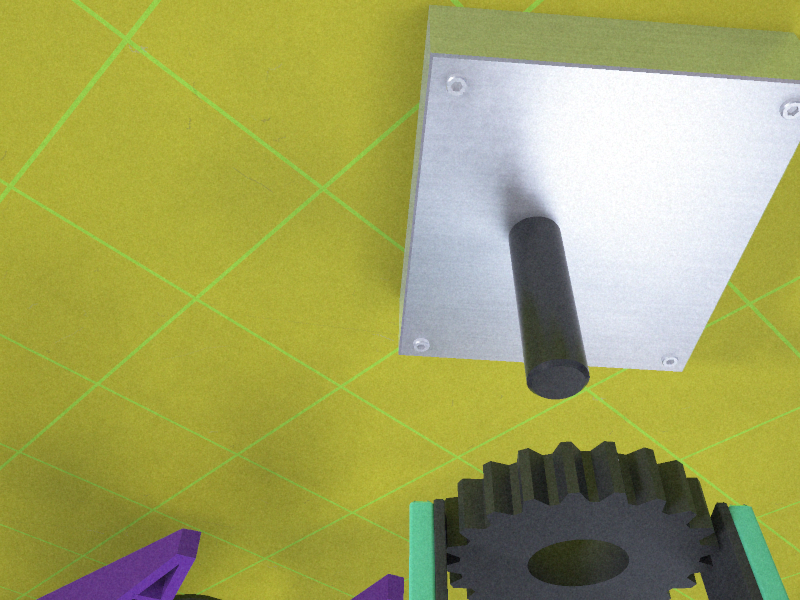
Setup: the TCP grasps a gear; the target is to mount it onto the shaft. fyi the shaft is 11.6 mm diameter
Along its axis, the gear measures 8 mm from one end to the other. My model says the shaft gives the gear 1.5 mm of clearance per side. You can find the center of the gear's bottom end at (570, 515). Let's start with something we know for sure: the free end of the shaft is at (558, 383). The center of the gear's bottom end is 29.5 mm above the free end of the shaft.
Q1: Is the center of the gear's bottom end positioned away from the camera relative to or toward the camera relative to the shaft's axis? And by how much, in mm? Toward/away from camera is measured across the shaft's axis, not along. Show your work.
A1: Leading end at (570, 515), shaft at (558, 383)
Gap along the axis ≈ 29.5 mm
Pushed straight on, it lands at (547, 366)
Its miss has a component of 18.3 px toward the camera
Scale that way ≈ 3.49 px/mm
Offset = 18.3 / 3.49 = 5.2 mm
Final answer: 5.2 mm toward

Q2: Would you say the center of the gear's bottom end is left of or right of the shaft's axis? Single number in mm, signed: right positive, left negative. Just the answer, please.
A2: -1.5

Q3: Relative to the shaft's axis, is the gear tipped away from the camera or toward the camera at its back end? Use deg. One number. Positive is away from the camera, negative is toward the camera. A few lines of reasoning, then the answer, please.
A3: If it were straight, the gear would be seen about 61° from end-on
It's seen about 61° from end-on
Its back end leans 61 - 61 = 0°
Final answer: 0
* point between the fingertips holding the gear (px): (573, 527)
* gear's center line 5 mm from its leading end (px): (575, 545)
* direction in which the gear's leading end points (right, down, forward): [0.02, -0.70, 0.71]
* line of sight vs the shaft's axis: 52°
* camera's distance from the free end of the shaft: 14.6 cm
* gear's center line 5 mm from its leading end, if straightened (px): (575, 545)
